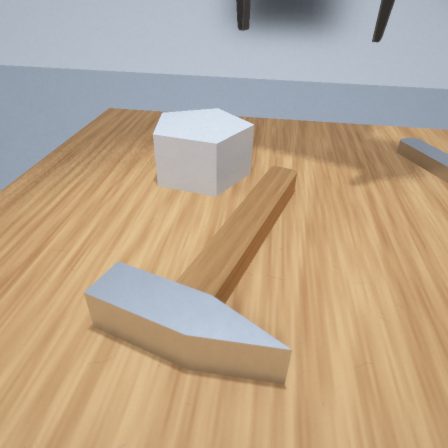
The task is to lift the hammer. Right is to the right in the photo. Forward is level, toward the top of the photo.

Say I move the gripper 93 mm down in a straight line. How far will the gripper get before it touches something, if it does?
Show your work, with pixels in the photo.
Path of the gripper's tip: [305, 35] to [287, 164]
Height above the table: 109 mm to 16 mm
After 67 mm, a finger hits the pentagonal block at [238, 124].
Answer: About 67 mm
